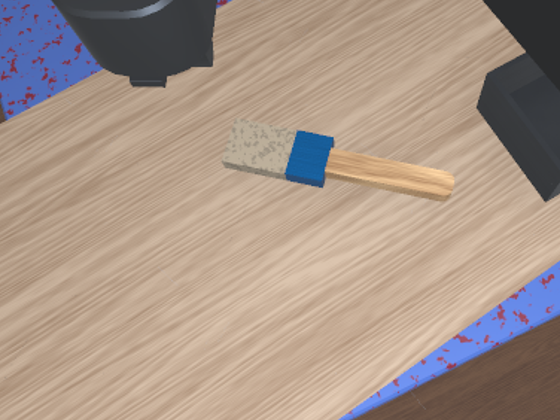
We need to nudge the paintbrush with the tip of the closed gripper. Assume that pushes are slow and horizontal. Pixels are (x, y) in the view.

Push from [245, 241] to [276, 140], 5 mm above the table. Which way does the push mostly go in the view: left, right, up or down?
up

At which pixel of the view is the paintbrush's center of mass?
[326, 162]

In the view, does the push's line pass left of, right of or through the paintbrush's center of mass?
Left of it

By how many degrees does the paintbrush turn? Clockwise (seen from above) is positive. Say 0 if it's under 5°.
21
